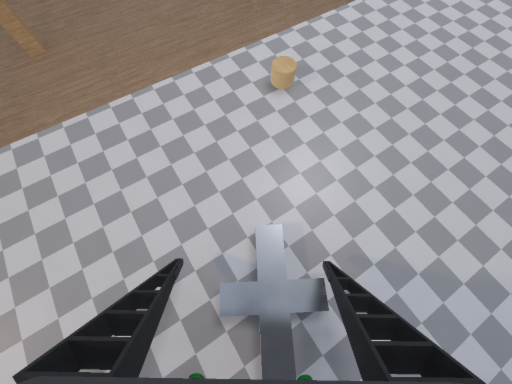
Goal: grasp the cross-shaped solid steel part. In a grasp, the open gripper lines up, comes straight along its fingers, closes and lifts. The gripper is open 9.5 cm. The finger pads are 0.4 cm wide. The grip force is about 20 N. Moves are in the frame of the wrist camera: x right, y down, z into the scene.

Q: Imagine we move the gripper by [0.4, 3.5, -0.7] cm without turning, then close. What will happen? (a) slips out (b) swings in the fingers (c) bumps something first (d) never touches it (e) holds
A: e

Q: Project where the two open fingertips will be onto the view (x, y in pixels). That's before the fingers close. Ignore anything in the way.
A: [186, 318] and [331, 320]

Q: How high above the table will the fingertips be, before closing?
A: 1.0 cm

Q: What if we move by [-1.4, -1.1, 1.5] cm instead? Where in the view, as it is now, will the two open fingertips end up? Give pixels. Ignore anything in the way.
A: [171, 240] and [298, 242]

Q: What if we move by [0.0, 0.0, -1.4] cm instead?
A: [176, 267] and [329, 270]

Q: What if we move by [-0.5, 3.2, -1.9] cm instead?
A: [165, 324] and [324, 327]
